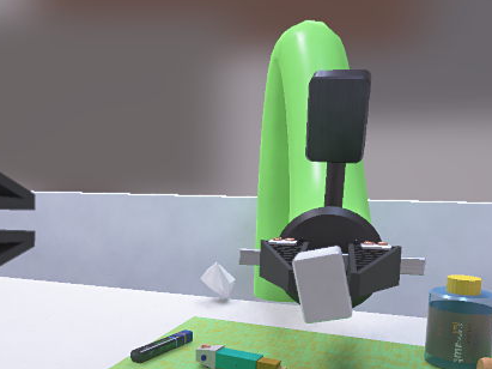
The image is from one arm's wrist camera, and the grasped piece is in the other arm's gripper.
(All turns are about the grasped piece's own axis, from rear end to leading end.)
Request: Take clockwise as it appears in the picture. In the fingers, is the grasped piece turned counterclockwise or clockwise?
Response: Counterclockwise
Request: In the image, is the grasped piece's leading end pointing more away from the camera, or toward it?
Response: Toward
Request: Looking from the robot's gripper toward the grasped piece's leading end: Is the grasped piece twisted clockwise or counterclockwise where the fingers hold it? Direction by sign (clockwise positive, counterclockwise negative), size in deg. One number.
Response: 13.6
